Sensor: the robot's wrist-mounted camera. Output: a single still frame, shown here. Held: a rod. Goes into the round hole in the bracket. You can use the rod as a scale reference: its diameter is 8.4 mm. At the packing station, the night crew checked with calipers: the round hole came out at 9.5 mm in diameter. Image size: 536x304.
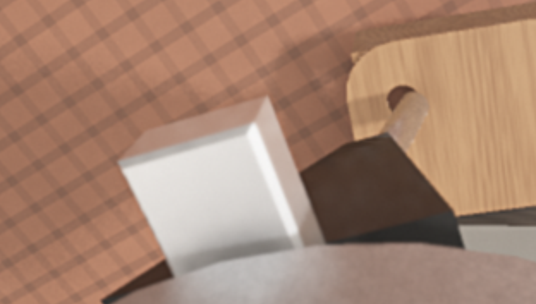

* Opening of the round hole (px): (403, 100)
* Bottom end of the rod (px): (414, 105)
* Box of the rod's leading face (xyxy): [400, 91, 429, 118]
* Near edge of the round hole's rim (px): (401, 84)
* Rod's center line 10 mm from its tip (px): (405, 121)
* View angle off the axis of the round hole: 21°
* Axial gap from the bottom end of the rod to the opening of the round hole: 4.0 mm
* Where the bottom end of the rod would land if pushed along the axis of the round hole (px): (414, 100)

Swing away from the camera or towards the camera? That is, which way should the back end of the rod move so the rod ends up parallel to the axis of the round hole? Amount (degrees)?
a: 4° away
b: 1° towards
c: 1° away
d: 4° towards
d

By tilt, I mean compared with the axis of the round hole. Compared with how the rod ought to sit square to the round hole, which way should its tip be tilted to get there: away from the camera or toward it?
Away from the camera

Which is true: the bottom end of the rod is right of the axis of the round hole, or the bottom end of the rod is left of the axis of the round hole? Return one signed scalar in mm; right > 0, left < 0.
3.2

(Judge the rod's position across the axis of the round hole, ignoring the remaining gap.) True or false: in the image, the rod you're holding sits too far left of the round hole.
False

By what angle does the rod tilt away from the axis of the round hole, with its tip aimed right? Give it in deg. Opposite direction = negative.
18

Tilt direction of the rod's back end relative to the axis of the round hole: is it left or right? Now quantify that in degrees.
18° left
